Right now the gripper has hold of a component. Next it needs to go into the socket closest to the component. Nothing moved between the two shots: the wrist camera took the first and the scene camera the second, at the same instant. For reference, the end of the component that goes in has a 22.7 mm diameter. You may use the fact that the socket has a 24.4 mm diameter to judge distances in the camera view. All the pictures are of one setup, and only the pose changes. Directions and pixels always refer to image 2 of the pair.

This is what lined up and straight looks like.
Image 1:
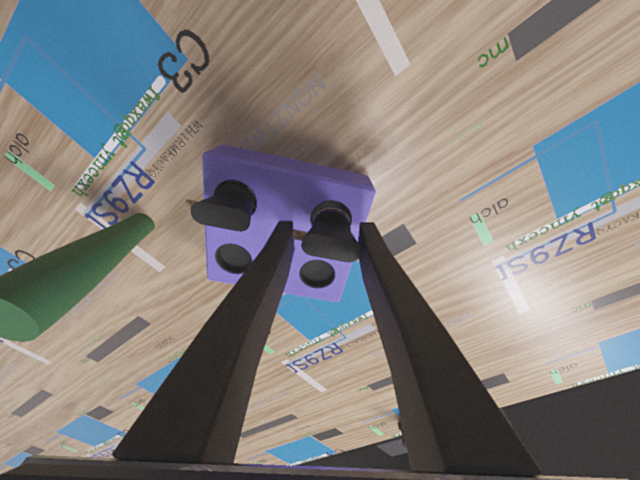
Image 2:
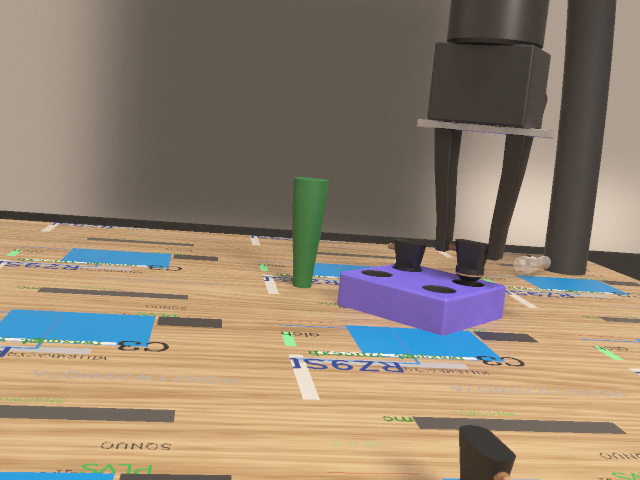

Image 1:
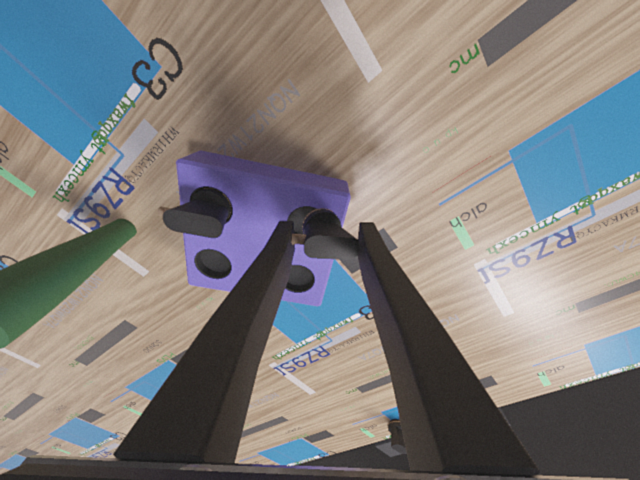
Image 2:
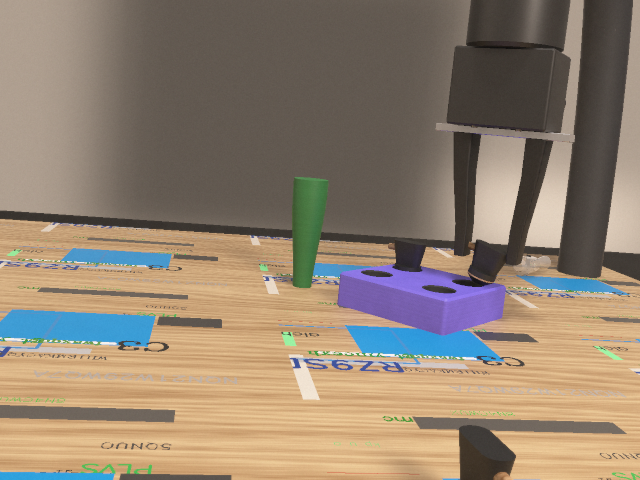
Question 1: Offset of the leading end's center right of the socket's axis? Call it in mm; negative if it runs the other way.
+8.0

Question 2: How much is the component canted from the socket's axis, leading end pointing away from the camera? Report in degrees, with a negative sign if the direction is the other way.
+4

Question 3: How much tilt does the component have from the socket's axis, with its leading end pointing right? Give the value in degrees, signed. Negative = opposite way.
-15

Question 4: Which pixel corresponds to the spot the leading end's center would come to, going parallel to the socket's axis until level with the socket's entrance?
(478, 284)

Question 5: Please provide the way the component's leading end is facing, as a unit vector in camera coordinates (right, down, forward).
[-0.32, 0.91, 0.26]

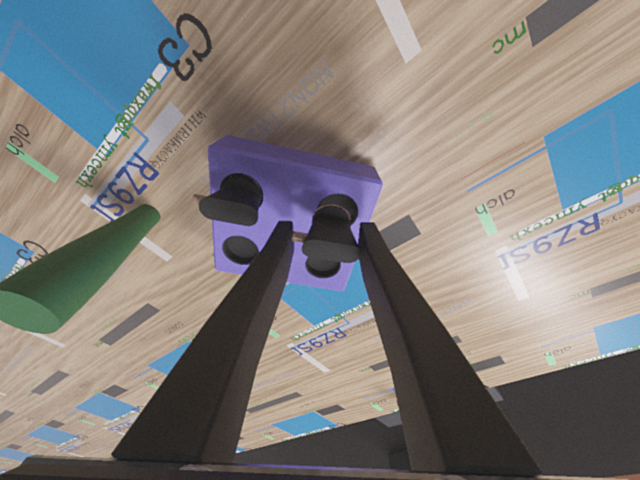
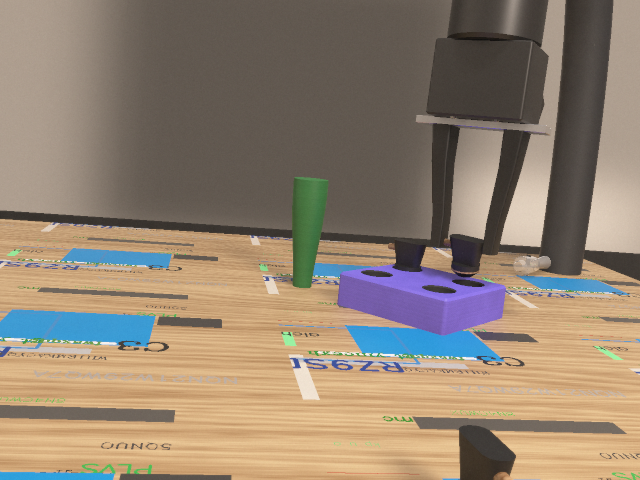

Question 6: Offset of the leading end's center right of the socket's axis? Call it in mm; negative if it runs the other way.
-3.7

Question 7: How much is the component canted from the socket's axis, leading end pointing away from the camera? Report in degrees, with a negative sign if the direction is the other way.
+8

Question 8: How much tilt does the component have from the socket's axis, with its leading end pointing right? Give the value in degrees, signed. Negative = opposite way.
+2

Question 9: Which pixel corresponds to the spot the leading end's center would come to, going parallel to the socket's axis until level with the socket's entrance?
(463, 281)

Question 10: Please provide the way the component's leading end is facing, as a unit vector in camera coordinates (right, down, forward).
[-0.03, 0.96, 0.27]
